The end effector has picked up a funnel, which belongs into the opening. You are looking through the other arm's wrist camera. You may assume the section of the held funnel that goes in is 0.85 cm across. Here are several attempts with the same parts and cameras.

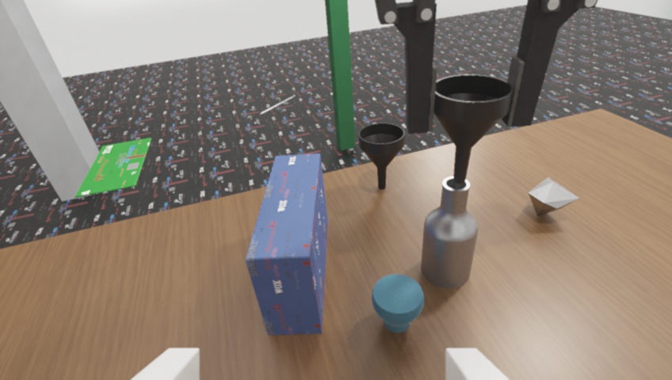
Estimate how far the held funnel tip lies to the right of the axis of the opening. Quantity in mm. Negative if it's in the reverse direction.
1.5
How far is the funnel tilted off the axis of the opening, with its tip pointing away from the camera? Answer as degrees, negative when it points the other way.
-0.2
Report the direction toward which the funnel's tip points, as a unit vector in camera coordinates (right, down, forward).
[0.08, 0.82, 0.57]

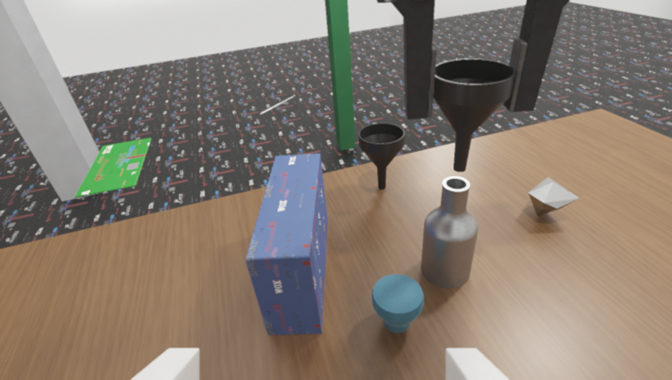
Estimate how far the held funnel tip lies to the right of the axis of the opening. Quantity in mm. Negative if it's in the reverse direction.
0.8
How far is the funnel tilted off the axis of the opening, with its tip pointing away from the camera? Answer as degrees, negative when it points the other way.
-0.2
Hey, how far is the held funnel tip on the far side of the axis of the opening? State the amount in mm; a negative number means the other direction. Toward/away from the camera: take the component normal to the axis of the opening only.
-1.2
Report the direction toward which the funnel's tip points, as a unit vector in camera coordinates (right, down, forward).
[0.07, 0.82, 0.57]

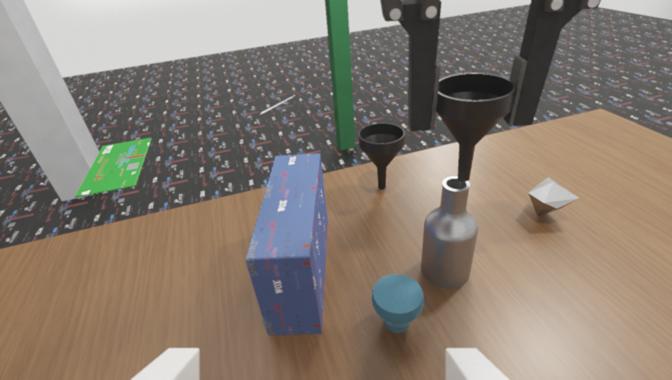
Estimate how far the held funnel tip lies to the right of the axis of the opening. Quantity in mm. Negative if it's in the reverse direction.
3.6
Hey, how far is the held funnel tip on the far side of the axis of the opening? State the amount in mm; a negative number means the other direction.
3.0
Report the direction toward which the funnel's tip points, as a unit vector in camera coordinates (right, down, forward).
[0.10, 0.81, 0.57]

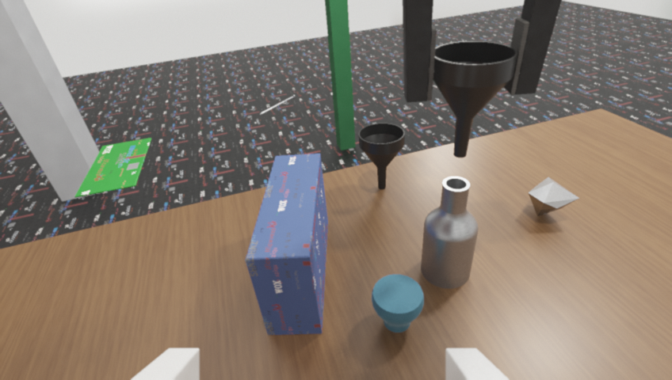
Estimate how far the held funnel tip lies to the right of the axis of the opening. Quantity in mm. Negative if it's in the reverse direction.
0.0
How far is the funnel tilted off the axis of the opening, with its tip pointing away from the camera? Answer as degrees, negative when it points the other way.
0.0
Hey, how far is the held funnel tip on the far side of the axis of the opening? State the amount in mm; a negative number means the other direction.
0.0
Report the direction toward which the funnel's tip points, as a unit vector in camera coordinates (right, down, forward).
[0.08, 0.81, 0.58]

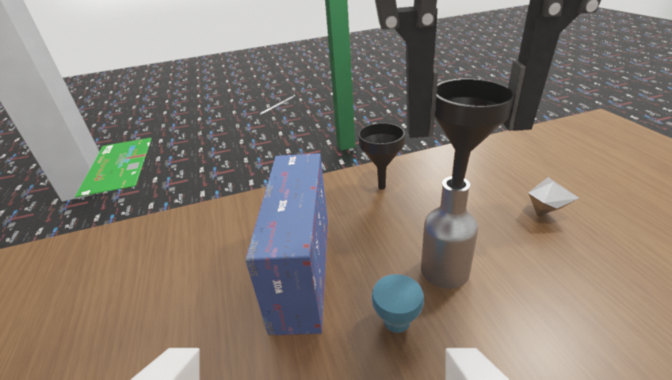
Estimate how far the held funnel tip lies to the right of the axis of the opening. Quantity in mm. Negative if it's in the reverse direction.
0.5
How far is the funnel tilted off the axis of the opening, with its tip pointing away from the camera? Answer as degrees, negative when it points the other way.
-0.9
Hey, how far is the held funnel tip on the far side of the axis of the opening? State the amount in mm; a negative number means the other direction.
-1.5
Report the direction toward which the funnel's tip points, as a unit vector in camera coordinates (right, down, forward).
[0.04, 0.82, 0.57]

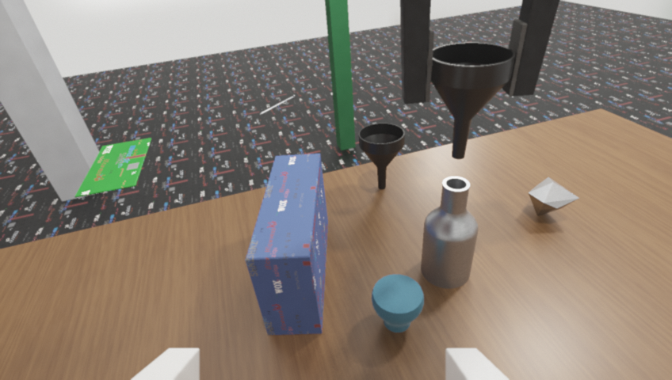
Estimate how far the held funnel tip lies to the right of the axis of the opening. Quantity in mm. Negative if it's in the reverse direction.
-0.8
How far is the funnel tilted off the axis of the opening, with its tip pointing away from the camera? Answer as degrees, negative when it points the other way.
0.0
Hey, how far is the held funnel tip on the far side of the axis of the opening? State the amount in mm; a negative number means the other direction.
-1.1
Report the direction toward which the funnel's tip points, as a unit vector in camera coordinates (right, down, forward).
[0.08, 0.81, 0.57]

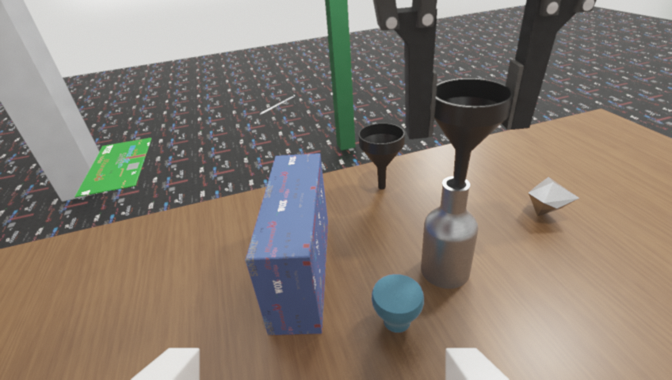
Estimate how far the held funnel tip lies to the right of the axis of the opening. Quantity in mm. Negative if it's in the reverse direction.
1.4
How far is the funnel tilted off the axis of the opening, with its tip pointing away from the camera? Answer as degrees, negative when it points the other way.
0.0
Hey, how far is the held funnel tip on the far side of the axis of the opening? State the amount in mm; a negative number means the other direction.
-1.0
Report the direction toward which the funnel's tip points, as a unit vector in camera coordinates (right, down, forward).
[0.08, 0.81, 0.58]

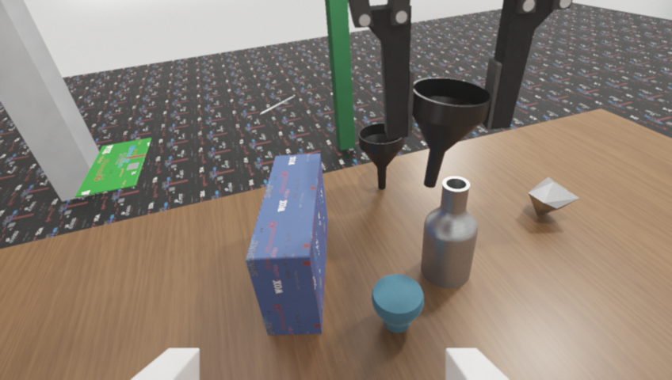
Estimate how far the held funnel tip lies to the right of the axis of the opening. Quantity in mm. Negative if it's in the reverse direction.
-14.5
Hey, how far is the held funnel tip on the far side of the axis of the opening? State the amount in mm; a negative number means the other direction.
-8.1
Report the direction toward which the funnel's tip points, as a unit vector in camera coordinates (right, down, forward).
[-0.05, 0.81, 0.58]
